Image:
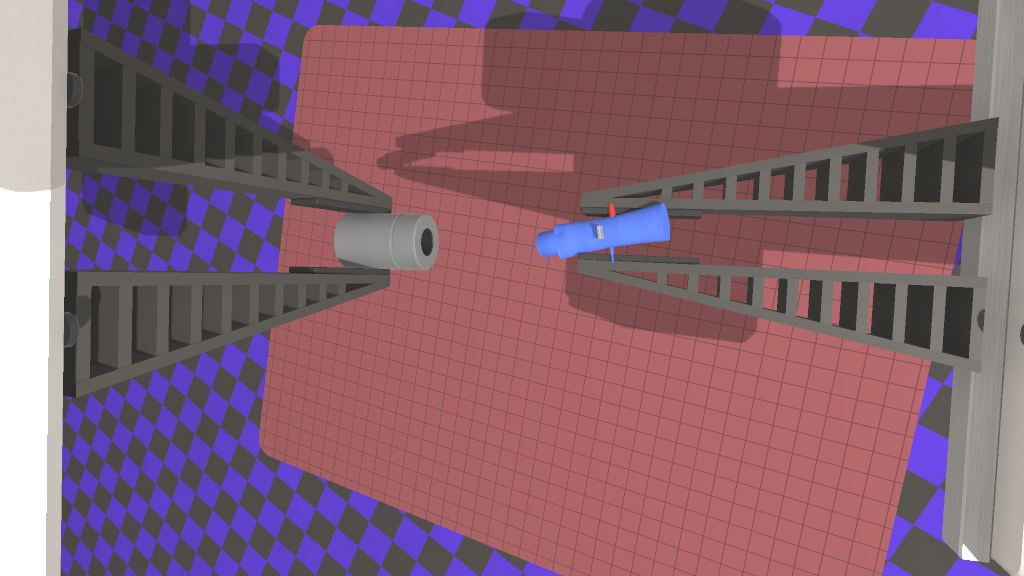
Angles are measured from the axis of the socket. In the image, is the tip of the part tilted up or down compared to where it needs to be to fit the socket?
down

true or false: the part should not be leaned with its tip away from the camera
true

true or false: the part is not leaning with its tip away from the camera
false

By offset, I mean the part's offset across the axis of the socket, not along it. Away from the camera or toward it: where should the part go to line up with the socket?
Toward it

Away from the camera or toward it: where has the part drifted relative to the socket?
Away from it

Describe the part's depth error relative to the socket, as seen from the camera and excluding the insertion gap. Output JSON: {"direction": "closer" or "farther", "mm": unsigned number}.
{"direction": "farther", "mm": 4.9}
